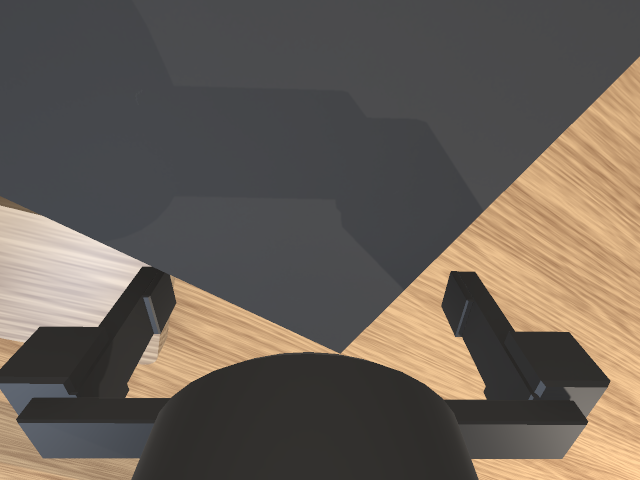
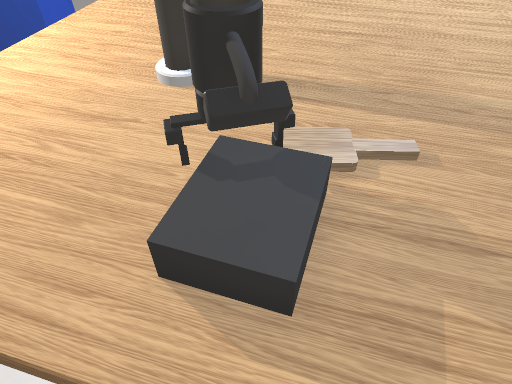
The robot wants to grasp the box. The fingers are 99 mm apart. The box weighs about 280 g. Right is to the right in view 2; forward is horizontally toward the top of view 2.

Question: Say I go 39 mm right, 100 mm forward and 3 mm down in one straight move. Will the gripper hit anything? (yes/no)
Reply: no
